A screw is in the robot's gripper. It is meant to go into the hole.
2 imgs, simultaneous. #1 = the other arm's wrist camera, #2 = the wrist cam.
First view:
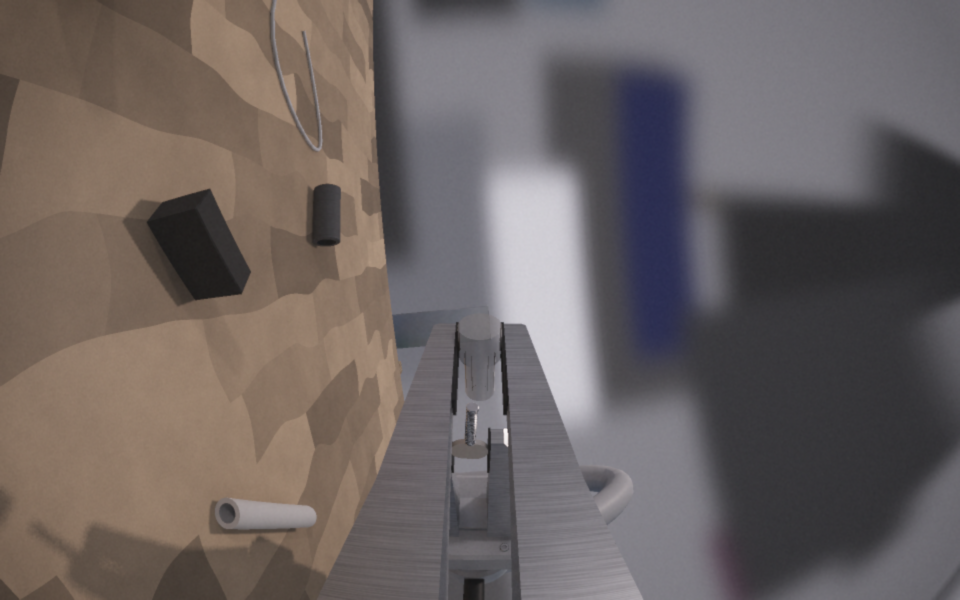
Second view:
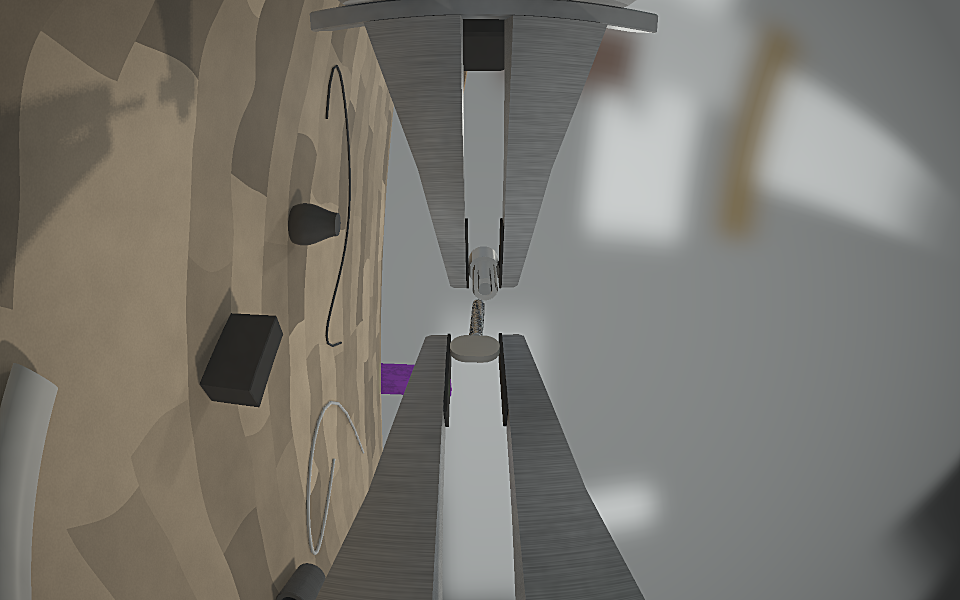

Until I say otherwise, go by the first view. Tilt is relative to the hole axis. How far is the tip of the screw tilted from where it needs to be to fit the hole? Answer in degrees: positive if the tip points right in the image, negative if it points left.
+3.5°

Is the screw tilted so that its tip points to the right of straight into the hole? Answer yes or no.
yes

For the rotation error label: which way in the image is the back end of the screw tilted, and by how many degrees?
Left, 3.5°

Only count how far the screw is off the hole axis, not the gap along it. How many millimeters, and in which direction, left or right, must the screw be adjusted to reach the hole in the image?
2 mm, right

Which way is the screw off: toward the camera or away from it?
Away from the camera, 1 mm.

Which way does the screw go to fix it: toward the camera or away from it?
Toward the camera, 1 mm.
